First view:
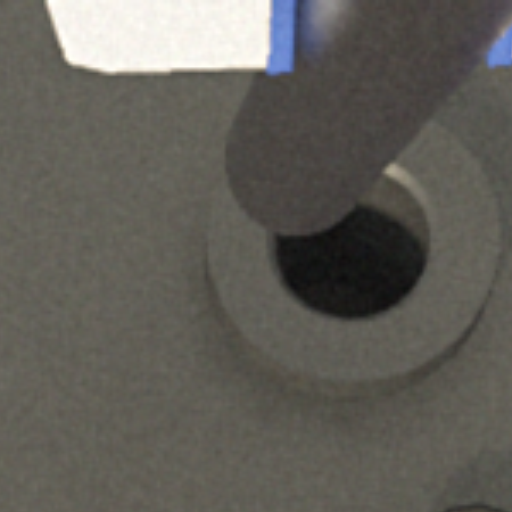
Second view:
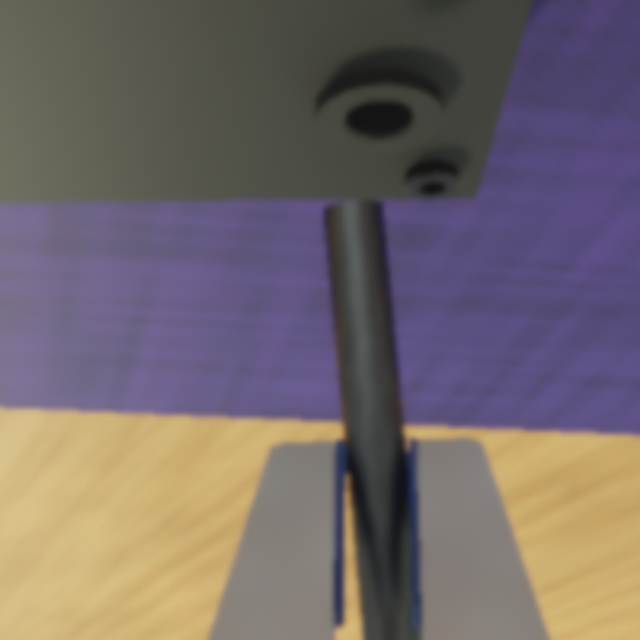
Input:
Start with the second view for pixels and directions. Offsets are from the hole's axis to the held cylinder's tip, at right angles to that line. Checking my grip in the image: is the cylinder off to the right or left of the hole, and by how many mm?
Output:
Left, 3 mm

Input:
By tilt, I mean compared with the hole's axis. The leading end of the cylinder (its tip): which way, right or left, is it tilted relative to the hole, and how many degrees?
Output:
Left, 2°

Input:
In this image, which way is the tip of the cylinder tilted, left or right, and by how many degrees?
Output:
Left, 2 degrees

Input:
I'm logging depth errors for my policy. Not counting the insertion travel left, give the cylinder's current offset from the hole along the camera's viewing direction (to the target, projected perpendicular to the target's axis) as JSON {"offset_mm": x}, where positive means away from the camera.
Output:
{"offset_mm": 1}

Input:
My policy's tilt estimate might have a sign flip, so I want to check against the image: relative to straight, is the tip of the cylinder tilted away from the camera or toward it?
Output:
The tip is tilted toward the camera.

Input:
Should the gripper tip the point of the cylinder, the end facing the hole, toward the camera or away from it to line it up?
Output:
Away from it

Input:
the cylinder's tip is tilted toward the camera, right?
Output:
yes
